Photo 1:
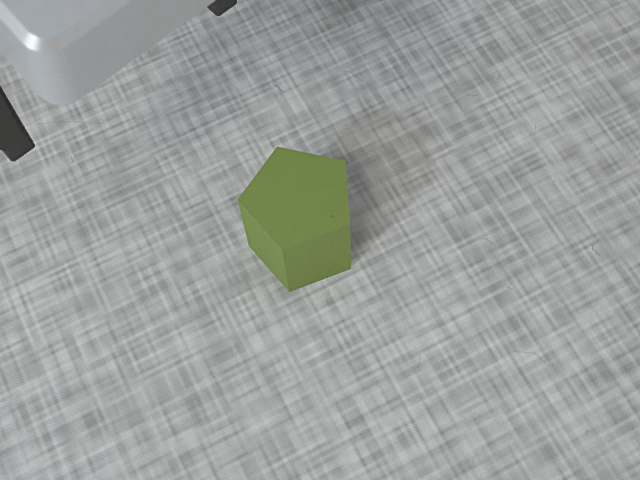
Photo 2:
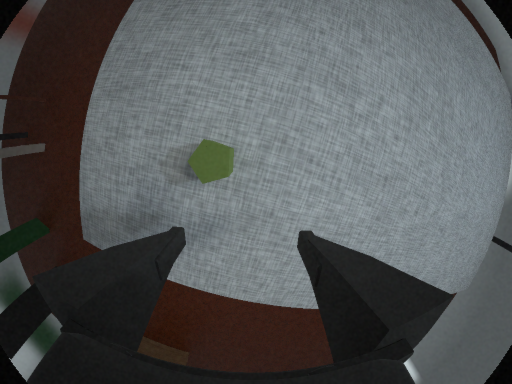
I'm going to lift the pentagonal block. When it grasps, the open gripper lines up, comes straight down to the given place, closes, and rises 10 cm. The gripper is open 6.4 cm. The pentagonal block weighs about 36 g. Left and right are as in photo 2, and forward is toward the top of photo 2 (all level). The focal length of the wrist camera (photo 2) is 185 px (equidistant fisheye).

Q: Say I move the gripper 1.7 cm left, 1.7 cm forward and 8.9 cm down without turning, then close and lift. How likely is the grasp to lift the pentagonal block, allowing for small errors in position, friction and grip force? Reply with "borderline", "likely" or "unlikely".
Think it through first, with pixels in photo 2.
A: Open fingertips: [197, 180] and [261, 181]
Their height above the table: 1.8 cm
Way in: clear.
The fingers overlap it by 2.1 cm from their tips.
They only catch its edge, so the first finger pushes it aside.
Answer: unlikely

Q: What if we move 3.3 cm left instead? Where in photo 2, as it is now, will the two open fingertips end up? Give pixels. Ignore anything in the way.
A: [138, 232] and [238, 240]

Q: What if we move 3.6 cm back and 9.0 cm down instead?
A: [217, 228] and [276, 229]

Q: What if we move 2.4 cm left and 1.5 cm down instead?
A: [161, 224] and [255, 229]

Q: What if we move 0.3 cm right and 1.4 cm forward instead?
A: [187, 213] and [305, 216]
